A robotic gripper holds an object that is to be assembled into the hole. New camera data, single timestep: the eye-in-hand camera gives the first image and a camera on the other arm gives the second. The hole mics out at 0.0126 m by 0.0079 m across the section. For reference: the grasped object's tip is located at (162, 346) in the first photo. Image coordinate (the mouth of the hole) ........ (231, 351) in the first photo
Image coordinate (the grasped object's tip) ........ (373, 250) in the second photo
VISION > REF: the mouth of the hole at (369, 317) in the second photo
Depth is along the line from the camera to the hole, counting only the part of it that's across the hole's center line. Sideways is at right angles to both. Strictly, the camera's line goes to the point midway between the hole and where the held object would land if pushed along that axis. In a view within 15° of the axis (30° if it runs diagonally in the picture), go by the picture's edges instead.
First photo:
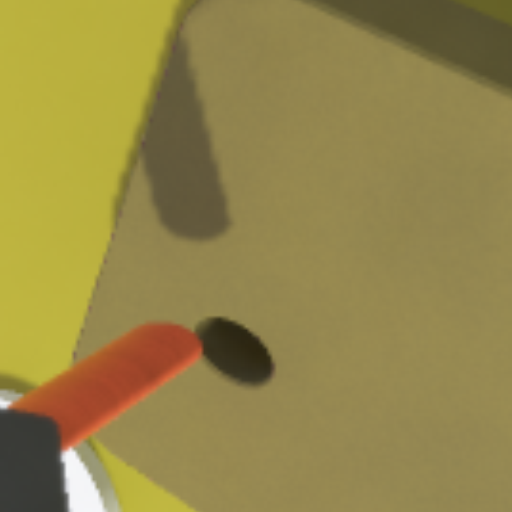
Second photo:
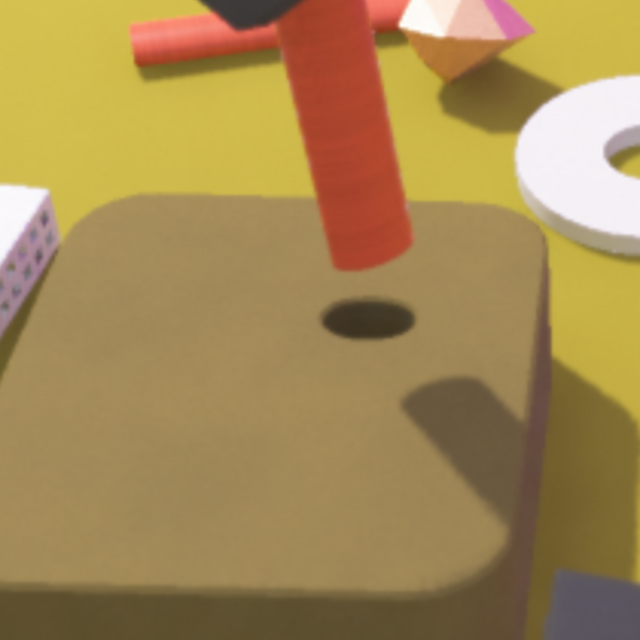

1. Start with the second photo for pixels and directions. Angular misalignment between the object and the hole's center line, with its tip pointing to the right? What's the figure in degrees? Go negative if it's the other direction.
+5

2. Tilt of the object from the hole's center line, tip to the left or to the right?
Right
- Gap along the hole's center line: 16 mm
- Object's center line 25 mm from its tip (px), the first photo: (60, 412)

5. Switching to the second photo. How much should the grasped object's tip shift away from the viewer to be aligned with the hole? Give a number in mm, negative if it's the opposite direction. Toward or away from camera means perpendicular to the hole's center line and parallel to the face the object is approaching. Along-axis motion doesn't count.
+6
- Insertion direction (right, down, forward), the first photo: [0.63, -0.29, 0.72]
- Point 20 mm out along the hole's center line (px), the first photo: (151, 399)
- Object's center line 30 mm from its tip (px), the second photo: (331, 63)

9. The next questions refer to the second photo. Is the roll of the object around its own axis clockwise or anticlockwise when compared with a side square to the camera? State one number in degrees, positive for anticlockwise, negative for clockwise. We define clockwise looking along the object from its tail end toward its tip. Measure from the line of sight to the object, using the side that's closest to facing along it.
+14

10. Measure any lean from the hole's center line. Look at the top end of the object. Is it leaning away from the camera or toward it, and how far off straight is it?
Toward the camera, 2 degrees

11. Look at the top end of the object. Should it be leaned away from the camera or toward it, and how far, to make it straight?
Away from the camera, 2 degrees
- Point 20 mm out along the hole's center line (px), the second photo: (357, 202)

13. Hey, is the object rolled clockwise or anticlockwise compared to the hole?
Anticlockwise

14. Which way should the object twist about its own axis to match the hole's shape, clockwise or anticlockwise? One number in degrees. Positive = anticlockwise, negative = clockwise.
-30
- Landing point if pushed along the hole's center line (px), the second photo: (382, 344)
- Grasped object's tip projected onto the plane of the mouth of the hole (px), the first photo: (227, 309)
